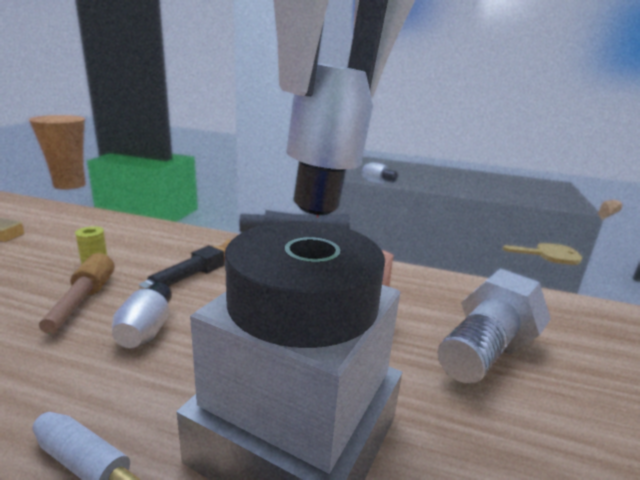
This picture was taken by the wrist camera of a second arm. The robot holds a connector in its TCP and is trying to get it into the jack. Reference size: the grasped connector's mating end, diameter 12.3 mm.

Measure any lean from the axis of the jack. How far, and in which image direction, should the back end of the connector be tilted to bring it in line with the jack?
5.8° to the left
